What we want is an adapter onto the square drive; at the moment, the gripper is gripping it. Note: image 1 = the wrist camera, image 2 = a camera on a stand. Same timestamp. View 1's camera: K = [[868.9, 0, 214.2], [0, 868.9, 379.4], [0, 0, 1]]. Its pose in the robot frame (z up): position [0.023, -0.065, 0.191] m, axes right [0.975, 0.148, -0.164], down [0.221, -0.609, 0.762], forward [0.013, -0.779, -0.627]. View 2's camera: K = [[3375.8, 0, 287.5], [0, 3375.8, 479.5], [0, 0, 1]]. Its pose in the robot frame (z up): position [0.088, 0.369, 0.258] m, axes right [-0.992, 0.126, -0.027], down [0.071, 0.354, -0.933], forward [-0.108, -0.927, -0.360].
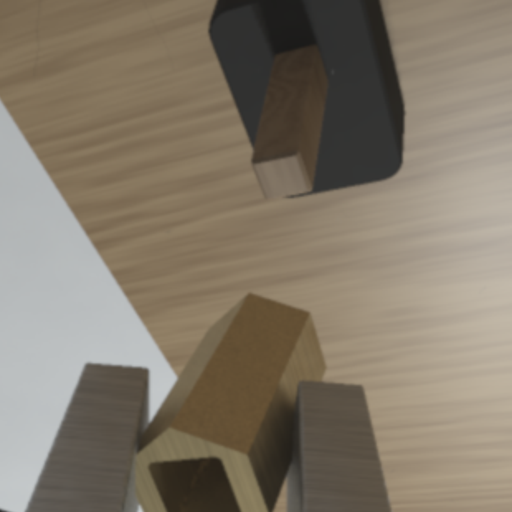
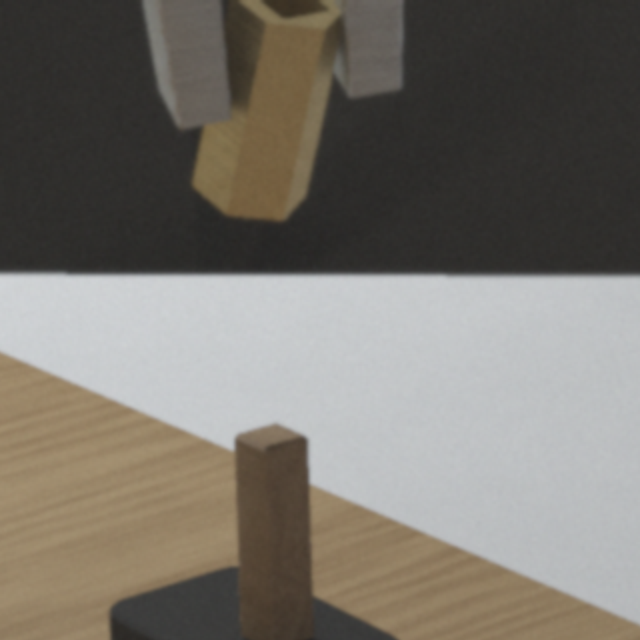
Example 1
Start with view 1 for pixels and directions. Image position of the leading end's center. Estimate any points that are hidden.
(267, 346)
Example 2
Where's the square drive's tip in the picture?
(281, 177)
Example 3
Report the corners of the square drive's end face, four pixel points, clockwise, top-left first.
(253, 164), (295, 155), (308, 190), (267, 198)
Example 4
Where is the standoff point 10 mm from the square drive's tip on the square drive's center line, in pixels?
(274, 212)
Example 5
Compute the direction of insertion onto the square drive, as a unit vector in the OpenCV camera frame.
[0.16, -0.76, 0.63]
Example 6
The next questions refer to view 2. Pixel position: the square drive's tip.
(271, 434)
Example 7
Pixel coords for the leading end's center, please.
(248, 192)
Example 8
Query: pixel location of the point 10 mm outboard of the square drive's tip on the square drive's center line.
(269, 378)
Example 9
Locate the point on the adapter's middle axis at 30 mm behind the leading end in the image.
(282, 32)
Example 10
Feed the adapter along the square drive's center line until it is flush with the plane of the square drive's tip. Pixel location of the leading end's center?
(256, 439)
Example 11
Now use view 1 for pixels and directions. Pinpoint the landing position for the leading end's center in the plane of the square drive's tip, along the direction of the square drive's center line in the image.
(297, 173)
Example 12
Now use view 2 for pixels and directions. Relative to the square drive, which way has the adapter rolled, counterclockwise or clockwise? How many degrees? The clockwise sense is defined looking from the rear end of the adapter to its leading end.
Counterclockwise, 2°
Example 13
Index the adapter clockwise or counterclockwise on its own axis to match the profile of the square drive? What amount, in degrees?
Clockwise, 2°
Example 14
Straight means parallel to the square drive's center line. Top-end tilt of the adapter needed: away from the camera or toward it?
The top end needs tilting 14° away from the camera.
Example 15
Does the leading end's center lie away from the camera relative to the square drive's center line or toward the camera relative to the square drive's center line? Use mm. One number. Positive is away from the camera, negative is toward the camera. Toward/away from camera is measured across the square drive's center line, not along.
-2.1
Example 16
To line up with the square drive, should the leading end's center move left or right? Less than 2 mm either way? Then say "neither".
Right
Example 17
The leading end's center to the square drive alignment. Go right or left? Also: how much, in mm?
Right, 2.4 mm
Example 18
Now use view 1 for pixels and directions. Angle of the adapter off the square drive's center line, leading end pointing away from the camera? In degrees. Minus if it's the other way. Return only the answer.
16
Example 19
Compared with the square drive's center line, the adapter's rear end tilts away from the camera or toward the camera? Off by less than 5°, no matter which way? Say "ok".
Toward
